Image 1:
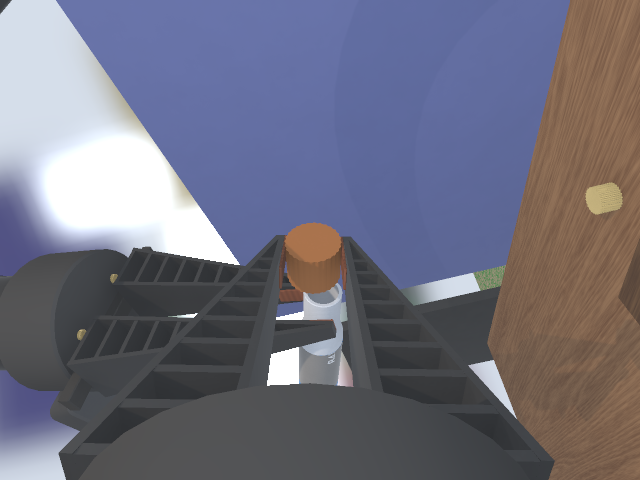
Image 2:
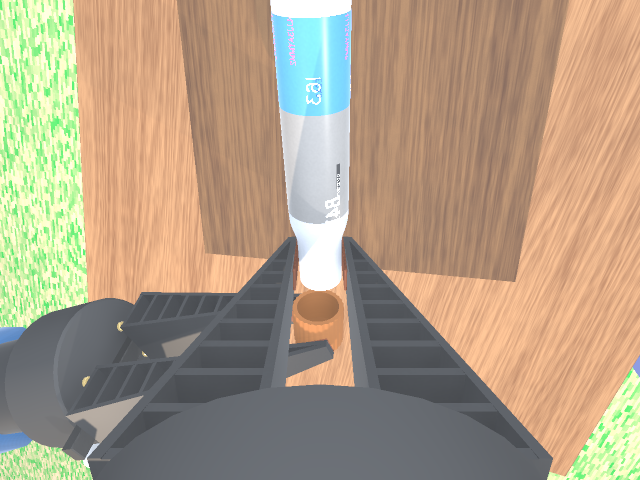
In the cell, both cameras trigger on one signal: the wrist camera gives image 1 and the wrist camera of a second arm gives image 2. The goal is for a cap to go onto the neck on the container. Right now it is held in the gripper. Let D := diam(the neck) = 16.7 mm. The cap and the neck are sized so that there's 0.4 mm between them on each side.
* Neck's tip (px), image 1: (323, 291)
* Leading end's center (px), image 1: (313, 273)
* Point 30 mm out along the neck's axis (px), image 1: (325, 241)
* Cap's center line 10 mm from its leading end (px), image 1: (313, 256)
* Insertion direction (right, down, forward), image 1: [-0.03, 0.72, 0.70]
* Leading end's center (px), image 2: (318, 306)
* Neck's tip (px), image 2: (320, 276)
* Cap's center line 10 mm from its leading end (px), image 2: (318, 323)
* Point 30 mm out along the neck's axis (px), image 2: (322, 326)
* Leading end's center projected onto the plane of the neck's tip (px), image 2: (317, 283)
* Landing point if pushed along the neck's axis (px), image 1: (313, 293)
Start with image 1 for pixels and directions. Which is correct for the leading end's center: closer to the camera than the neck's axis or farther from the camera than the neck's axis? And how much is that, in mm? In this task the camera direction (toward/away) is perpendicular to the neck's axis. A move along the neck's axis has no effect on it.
1.2 mm closer
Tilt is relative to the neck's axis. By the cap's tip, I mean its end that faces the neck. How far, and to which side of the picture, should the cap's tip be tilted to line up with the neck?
2° to the left
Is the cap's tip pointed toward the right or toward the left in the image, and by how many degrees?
Toward the right, 2°
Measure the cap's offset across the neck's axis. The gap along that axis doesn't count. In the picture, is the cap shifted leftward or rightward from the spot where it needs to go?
It's shifted leftward.
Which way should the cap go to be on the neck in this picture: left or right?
right
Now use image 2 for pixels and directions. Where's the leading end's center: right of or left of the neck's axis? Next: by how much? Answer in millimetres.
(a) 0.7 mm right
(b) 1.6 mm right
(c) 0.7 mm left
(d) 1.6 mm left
d
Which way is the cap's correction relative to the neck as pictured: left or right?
Right
